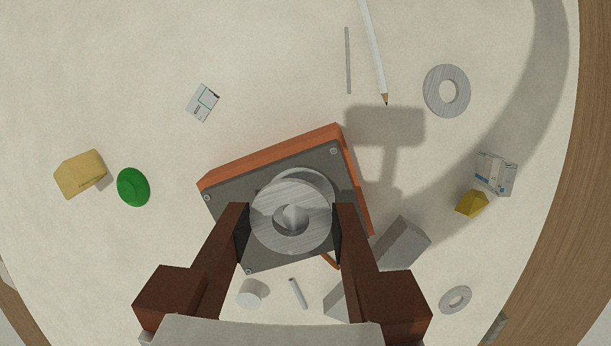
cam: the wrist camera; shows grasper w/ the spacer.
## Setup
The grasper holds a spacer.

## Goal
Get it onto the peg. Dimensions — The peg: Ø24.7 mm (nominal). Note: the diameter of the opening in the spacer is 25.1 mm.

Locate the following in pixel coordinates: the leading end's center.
(291, 215)

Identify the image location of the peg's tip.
(299, 217)

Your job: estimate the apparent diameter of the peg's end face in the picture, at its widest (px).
35

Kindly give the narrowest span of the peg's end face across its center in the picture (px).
31

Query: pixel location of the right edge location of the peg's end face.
(316, 218)

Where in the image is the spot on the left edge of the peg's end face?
(282, 216)

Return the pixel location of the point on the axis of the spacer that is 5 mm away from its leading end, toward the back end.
(290, 219)

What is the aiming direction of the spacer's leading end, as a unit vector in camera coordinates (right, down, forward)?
[0.00, -0.31, 0.95]

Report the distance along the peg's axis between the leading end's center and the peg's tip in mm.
1 mm

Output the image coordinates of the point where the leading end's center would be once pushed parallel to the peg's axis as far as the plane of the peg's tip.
(291, 215)

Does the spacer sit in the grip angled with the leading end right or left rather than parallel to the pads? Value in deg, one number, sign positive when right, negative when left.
0

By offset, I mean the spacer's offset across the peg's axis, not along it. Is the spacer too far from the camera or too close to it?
Too close to the camera, by 2 mm.

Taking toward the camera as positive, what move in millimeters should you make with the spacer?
-2 mm

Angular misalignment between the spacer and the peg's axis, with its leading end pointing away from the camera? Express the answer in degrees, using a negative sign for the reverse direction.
0

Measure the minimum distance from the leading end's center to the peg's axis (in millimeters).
6
